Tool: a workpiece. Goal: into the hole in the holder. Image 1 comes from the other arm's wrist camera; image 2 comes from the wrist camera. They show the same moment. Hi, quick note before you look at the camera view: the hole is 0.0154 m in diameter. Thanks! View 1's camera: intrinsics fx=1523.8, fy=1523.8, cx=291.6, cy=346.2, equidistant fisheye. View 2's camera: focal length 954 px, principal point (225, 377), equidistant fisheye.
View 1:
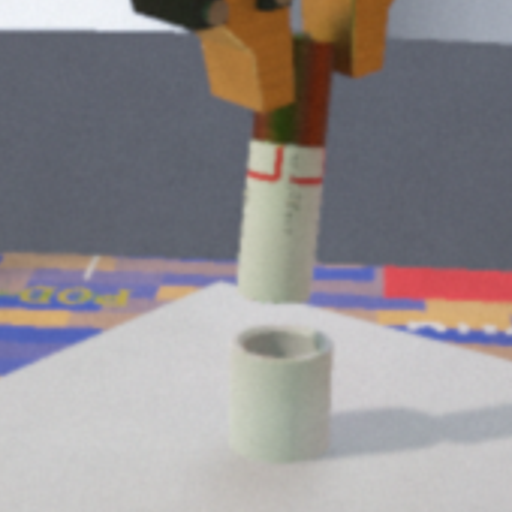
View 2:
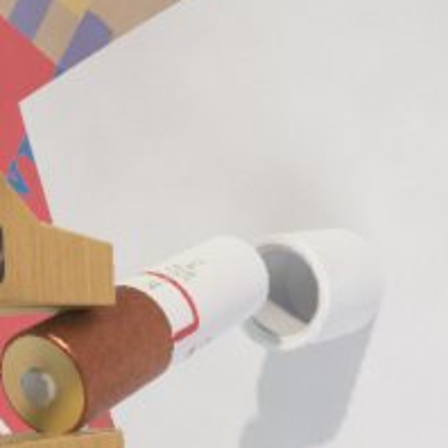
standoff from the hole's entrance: 10.7 mm
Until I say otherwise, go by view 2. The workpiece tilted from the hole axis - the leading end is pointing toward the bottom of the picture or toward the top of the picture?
up
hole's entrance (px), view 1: (281, 341)
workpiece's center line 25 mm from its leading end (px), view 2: (149, 323)
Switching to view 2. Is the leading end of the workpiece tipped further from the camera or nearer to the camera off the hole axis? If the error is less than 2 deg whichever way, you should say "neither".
further
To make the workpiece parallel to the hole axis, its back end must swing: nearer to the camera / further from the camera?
further
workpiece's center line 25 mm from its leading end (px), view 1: (285, 168)
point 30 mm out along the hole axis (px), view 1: (284, 195)
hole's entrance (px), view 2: (276, 293)
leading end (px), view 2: (230, 277)
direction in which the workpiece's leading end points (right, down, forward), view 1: [-0.10, 0.97, 0.21]
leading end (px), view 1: (273, 297)
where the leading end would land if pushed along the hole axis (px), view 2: (265, 271)
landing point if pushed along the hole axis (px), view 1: (272, 348)
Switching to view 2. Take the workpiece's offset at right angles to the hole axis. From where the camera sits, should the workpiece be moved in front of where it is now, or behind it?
in front
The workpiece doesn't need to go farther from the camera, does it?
No, it doesn't.
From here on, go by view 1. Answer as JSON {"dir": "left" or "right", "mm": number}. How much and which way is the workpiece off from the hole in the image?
{"dir": "left", "mm": 1.8}
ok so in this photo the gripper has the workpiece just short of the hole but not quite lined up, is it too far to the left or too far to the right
too far to the left
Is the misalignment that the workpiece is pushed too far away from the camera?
No
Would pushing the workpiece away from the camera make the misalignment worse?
No
